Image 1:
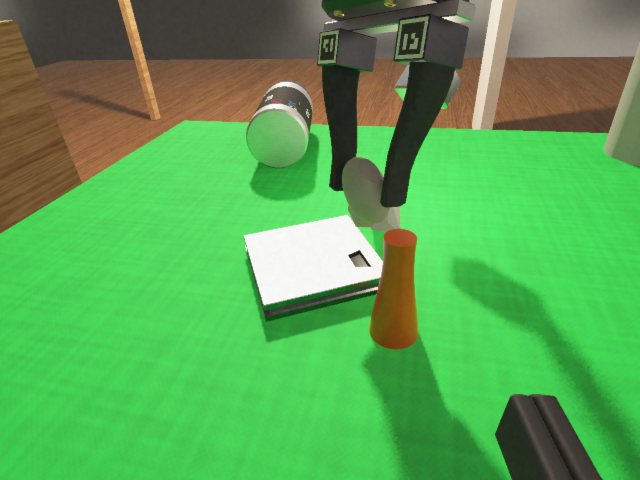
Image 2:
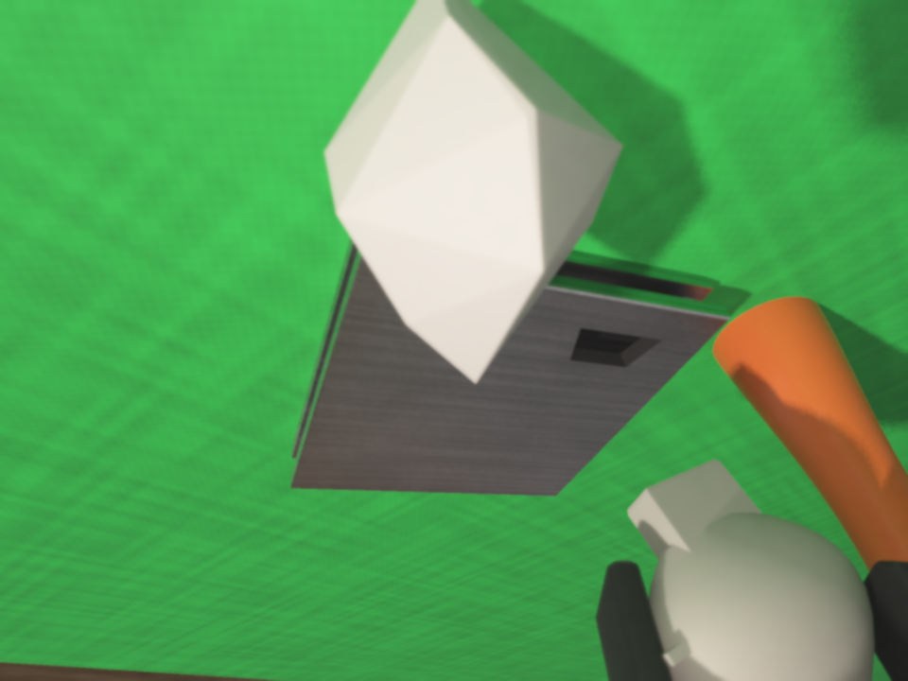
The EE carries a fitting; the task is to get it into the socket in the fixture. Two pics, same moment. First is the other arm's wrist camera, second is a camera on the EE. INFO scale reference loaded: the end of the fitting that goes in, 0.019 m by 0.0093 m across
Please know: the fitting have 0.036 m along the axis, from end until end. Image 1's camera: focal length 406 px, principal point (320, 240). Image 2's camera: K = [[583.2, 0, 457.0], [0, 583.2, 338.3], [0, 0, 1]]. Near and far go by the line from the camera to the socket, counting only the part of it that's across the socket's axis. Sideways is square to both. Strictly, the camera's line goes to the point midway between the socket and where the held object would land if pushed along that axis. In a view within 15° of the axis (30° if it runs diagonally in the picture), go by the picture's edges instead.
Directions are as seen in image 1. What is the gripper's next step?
Swing the fitting's tail end 8° left and 18° to the far side, pivoting on its tip. Then slide it straight in.
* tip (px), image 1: (358, 217)
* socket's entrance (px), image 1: (358, 259)
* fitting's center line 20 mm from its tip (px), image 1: (364, 192)
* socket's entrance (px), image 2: (610, 349)
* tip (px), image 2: (666, 486)
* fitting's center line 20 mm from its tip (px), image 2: (750, 600)
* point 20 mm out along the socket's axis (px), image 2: (645, 434)
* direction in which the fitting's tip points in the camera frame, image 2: [-0.46, -0.74, 0.50]
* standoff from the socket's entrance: 30.1 mm
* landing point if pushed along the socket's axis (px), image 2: (610, 349)
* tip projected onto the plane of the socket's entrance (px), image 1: (358, 259)
